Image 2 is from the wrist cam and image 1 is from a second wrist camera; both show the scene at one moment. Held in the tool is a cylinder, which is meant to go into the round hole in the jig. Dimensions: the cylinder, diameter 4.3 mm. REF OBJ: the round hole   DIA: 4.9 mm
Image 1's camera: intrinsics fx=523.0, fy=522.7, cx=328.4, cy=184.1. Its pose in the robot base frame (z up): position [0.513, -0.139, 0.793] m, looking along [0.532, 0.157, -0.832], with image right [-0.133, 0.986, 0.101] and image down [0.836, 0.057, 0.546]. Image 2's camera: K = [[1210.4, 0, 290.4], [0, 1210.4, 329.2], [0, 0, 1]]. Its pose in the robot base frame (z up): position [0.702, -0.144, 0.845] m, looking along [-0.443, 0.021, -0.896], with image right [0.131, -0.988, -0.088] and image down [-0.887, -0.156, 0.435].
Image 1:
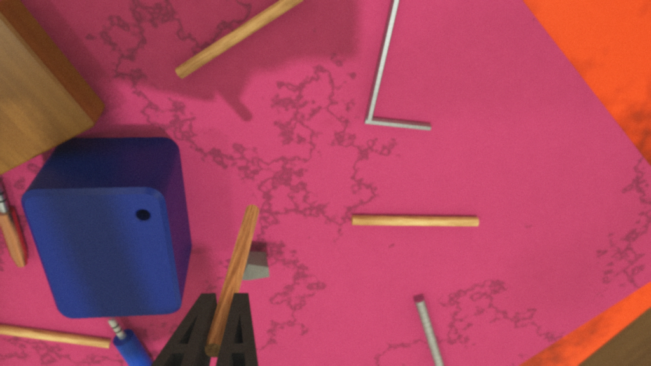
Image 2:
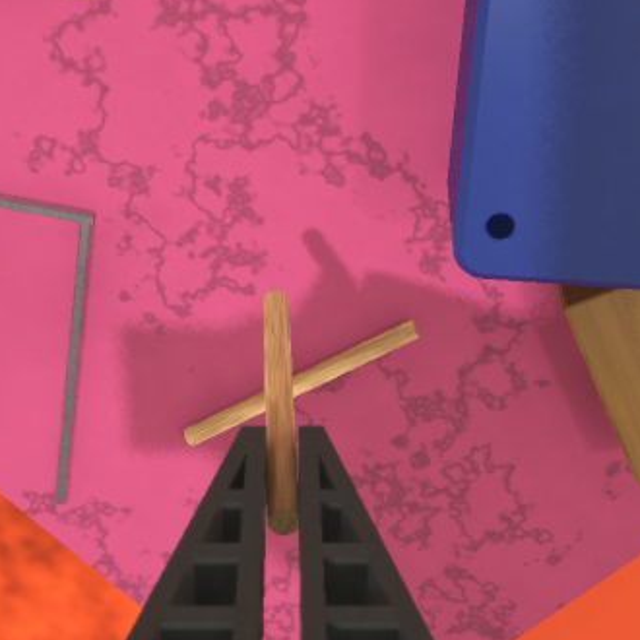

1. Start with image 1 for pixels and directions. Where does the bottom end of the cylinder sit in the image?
(252, 210)

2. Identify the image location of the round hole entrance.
(142, 215)

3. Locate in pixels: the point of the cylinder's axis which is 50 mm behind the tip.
(222, 319)

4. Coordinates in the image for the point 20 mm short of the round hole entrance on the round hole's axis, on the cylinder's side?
(130, 253)

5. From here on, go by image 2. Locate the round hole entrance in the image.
(500, 227)

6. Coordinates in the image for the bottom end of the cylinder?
(275, 301)

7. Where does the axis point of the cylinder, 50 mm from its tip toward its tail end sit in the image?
(282, 476)

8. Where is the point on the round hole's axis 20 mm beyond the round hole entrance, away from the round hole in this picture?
(508, 271)

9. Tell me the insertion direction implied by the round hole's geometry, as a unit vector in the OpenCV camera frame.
[0.09, -0.43, 0.90]

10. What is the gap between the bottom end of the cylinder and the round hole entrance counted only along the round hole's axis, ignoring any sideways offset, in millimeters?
14.0 mm

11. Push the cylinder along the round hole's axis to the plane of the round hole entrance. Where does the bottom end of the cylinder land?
(283, 270)

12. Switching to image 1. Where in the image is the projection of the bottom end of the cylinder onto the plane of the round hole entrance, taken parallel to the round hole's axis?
(253, 186)

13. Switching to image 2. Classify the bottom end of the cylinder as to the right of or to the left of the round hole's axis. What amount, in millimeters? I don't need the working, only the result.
Left, 39.0 mm

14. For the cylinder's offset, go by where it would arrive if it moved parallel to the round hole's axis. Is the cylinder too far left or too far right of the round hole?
left

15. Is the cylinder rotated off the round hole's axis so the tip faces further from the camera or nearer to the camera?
Nearer

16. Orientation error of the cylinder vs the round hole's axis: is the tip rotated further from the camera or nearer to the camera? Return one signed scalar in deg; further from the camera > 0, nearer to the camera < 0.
-5

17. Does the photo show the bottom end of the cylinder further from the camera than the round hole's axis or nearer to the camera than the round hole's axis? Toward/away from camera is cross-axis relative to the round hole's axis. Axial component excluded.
Further

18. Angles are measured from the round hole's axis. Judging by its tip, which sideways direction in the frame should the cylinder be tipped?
Right

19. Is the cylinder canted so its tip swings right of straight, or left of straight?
Left
